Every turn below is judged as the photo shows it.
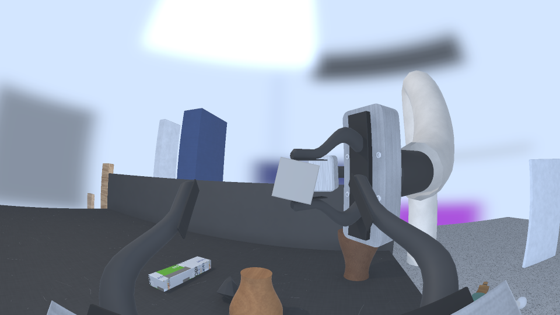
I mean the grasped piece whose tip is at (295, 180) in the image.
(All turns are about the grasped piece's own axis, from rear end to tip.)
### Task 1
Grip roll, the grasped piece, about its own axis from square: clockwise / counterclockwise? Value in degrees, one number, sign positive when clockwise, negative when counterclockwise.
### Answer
13
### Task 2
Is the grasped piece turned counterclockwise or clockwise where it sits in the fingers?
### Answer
Clockwise
